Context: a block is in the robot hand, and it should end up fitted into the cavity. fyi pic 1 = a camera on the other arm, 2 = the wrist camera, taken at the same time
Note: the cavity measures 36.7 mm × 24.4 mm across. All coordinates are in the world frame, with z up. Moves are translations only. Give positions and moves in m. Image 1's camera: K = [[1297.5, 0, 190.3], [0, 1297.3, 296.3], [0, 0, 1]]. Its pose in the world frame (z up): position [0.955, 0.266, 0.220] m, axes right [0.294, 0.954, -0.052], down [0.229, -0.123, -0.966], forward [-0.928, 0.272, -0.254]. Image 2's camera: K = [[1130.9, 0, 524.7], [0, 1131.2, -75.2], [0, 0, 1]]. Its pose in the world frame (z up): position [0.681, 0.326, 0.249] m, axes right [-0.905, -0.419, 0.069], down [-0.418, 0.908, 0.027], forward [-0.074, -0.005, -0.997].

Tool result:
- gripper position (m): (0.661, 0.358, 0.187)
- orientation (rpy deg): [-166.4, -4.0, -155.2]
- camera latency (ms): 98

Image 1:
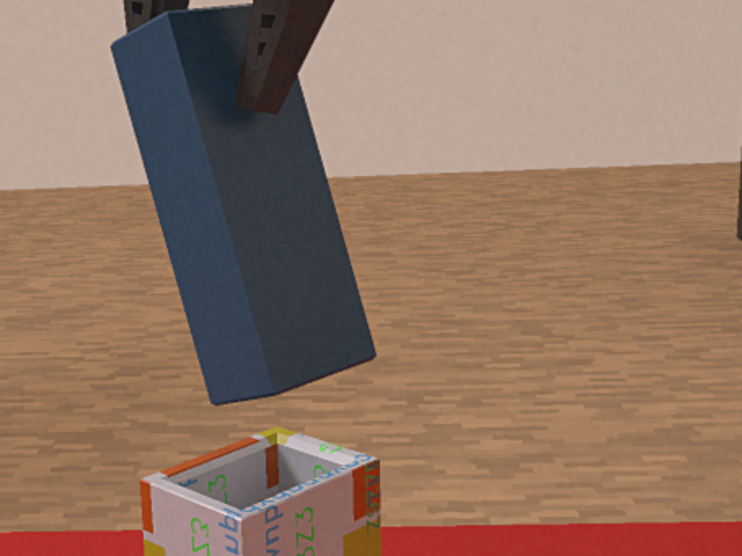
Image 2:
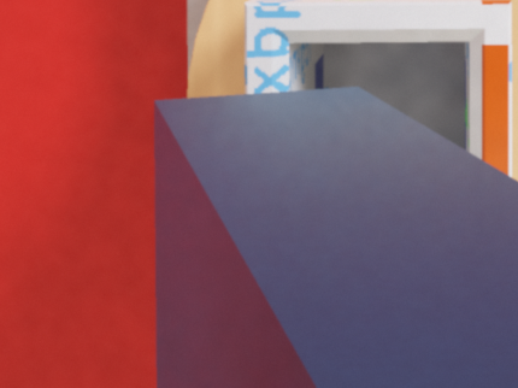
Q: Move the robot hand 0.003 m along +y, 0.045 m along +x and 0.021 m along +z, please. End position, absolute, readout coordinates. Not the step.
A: (0.706, 0.361, 0.208)

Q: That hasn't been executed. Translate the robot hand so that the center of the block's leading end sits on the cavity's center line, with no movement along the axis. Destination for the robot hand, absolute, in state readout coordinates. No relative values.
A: (0.651, 0.352, 0.187)
